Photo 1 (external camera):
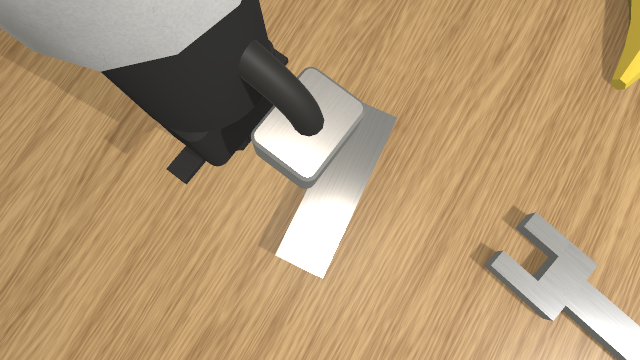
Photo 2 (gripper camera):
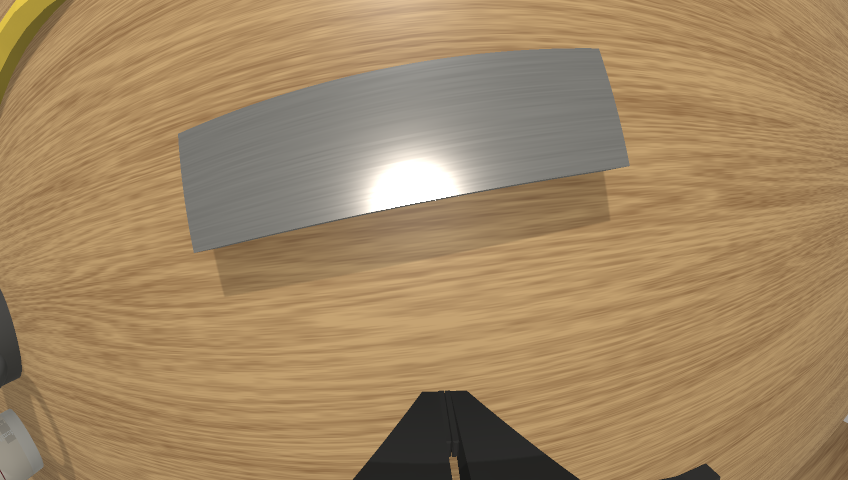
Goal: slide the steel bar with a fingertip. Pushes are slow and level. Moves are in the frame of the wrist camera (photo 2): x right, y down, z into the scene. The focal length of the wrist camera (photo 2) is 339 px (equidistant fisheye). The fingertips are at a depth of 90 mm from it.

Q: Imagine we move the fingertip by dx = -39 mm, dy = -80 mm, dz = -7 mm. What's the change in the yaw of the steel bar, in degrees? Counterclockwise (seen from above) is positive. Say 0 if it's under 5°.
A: -32

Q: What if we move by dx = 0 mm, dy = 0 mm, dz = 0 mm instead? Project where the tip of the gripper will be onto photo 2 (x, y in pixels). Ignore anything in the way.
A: [444, 397]
